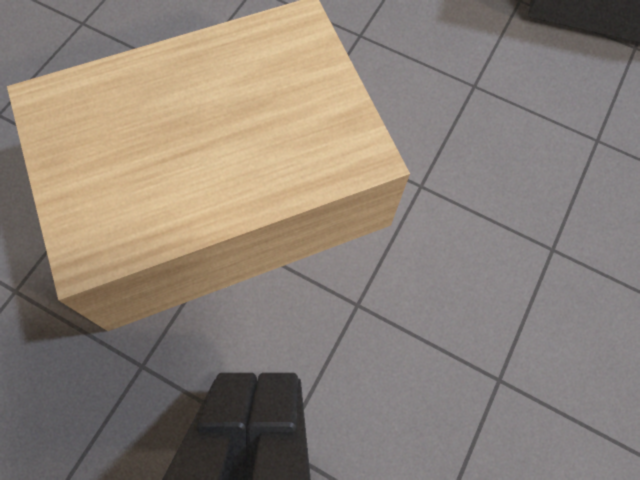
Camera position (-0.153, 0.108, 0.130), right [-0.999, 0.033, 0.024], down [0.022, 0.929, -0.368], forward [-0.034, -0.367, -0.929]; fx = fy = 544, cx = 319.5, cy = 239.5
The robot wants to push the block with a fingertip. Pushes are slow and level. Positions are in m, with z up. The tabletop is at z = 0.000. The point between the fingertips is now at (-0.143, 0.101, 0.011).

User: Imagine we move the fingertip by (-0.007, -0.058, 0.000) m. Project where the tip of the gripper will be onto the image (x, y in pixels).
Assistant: (290, 170)

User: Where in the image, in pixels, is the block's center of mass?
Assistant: (213, 161)

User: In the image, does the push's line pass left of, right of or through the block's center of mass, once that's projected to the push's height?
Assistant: Right of it

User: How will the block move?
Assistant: It slides, and turns counterclockwise by about 30° (seen from above).
